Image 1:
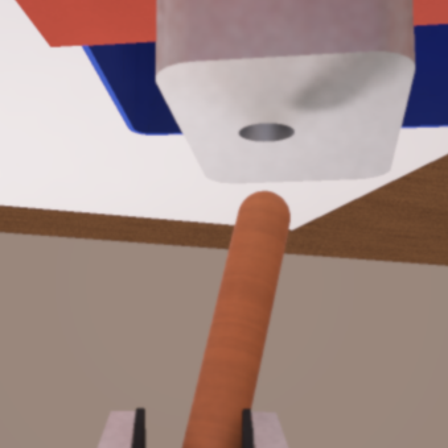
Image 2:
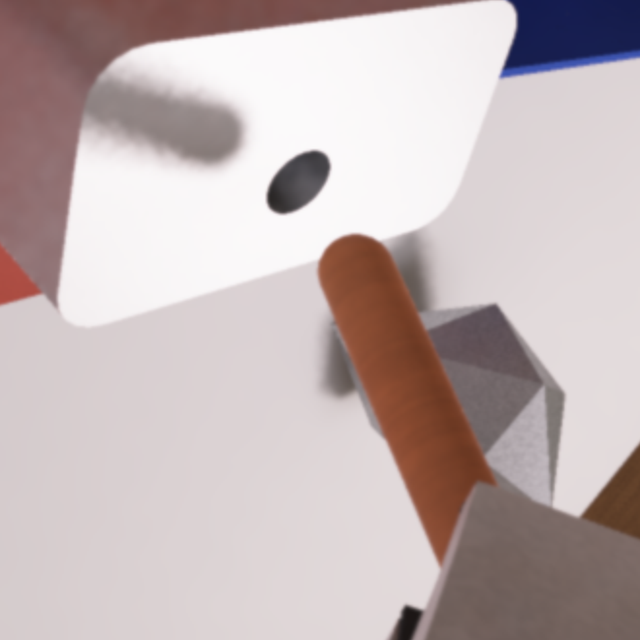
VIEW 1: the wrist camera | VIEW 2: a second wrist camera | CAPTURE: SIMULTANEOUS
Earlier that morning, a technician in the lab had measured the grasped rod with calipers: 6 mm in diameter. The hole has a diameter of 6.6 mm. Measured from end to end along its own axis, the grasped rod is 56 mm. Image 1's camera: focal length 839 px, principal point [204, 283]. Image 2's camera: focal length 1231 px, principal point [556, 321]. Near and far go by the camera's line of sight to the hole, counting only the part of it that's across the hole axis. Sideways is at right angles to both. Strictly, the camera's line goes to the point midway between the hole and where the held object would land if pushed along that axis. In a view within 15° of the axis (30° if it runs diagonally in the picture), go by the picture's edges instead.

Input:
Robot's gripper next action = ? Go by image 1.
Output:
Tilt the grasped rod's back end 11 degrees right and 15 degrees farther from the camera, pivoting on its tip. Move the grasped rod 1.8 mm farther from the camera. Then slide it straight in.
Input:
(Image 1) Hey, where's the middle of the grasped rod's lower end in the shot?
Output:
[269, 194]
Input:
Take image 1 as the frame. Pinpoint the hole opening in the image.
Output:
[266, 132]
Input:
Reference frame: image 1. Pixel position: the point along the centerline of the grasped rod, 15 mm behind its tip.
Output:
[242, 314]
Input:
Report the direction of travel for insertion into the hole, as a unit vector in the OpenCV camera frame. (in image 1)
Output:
[0.01, -0.99, 0.16]
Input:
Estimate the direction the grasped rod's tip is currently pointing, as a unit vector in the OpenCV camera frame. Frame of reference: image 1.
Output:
[0.22, -0.90, 0.38]
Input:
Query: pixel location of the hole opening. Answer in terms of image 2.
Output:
[299, 182]
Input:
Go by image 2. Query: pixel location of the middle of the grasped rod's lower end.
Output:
[343, 242]
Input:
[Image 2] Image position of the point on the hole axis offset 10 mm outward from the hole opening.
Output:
[374, 255]
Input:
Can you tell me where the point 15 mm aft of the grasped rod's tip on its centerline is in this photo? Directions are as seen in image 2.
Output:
[412, 398]
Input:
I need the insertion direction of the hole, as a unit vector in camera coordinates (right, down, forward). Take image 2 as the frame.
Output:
[-0.68, -0.62, 0.38]
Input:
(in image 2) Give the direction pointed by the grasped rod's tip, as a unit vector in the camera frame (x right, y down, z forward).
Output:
[-0.42, -0.79, 0.44]
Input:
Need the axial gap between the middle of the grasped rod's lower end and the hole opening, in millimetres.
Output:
8.0
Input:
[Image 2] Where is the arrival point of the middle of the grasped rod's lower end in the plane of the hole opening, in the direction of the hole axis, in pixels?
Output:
[282, 183]
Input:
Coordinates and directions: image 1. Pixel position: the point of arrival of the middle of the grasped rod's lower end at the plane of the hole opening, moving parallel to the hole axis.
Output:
[268, 127]
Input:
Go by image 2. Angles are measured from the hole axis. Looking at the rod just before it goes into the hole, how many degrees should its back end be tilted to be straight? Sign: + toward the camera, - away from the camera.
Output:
-4°
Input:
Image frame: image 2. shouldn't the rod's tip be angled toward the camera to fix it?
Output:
yes
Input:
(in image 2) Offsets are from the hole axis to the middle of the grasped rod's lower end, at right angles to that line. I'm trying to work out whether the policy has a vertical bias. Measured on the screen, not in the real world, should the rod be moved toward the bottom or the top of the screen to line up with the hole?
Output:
Top
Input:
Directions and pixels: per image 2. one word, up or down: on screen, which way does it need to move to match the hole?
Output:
up
